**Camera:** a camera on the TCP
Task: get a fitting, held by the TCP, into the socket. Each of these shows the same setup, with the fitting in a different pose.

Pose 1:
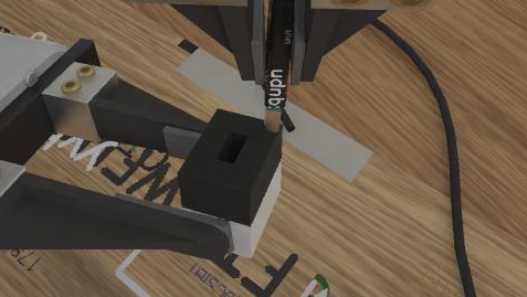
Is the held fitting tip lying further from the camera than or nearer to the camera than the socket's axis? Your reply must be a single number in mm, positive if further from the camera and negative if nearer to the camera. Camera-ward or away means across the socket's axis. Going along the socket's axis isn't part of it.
5

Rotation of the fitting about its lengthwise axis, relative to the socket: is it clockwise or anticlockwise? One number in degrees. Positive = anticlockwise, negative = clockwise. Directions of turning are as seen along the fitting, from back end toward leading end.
20

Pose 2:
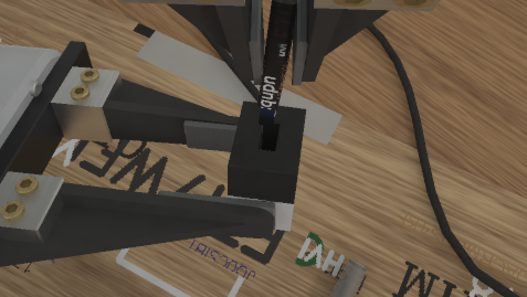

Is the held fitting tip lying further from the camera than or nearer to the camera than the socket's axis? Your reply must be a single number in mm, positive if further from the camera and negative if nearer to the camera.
-3

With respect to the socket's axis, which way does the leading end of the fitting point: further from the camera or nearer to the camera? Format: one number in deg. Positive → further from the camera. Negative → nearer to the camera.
5

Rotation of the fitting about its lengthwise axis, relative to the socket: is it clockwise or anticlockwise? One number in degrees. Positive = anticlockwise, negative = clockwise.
-3

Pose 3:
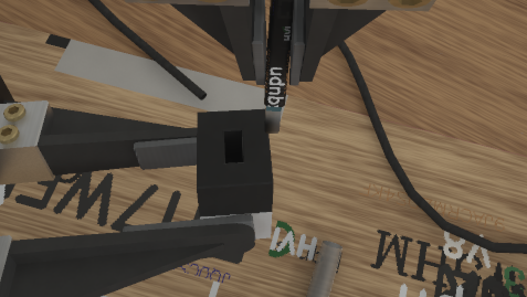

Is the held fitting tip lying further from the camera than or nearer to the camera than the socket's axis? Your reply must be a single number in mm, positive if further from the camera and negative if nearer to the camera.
3

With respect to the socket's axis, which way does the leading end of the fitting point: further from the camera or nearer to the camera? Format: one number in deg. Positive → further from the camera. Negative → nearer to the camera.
-9

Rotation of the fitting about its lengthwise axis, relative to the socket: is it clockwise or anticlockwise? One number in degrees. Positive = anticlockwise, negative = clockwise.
-6
